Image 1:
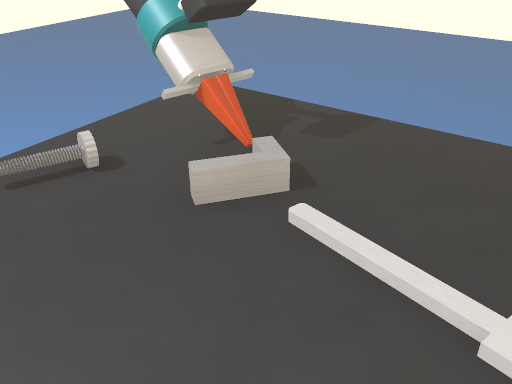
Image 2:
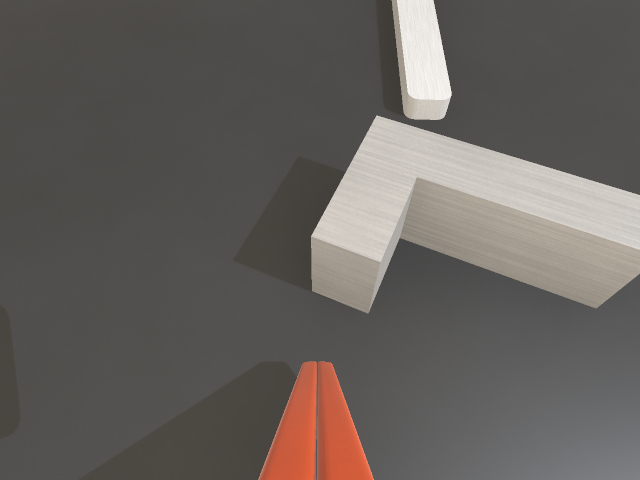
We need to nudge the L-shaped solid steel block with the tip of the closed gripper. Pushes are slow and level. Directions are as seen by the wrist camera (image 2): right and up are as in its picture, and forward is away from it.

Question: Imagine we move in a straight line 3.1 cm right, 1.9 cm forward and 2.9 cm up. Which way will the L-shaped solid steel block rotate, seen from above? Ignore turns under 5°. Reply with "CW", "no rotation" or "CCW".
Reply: no rotation
